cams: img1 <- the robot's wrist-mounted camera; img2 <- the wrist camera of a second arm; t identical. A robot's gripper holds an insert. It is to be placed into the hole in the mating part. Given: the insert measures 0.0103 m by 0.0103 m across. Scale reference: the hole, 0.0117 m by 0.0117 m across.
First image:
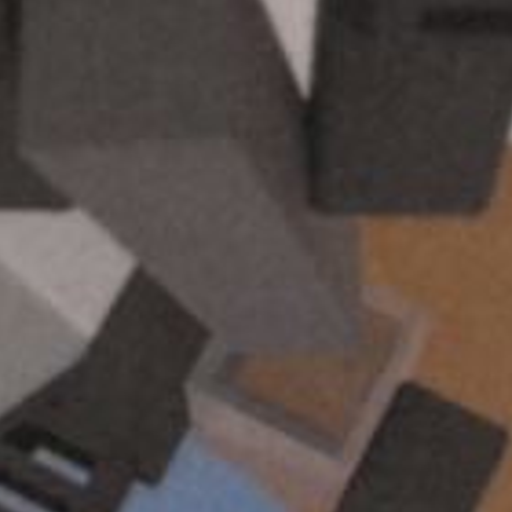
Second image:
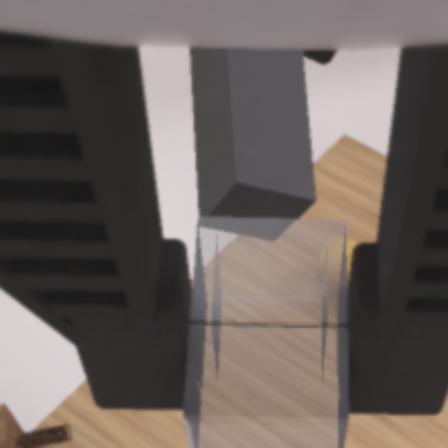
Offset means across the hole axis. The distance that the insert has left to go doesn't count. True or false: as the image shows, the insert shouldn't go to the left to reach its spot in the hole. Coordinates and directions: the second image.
True
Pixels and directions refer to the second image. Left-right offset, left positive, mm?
2 mm
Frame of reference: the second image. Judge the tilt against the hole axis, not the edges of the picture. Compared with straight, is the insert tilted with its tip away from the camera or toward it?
It's tilted with its tip away from the camera.
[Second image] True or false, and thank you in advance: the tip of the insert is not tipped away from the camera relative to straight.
False
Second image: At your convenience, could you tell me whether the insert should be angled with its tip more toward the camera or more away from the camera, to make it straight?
Toward
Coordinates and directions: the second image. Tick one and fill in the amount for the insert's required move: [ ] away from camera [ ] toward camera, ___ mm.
Toward camera, 2 mm
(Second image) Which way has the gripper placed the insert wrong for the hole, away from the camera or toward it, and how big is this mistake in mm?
Away from the camera, 2 mm.
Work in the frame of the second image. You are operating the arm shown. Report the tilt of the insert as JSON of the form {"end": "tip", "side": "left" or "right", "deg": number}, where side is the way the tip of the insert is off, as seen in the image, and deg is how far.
{"end": "tip", "side": "right", "deg": 6}
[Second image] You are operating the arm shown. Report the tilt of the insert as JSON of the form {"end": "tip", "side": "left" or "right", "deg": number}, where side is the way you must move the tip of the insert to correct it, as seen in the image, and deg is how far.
{"end": "tip", "side": "left", "deg": 6}
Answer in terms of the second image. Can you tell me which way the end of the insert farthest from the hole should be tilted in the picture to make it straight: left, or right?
Right
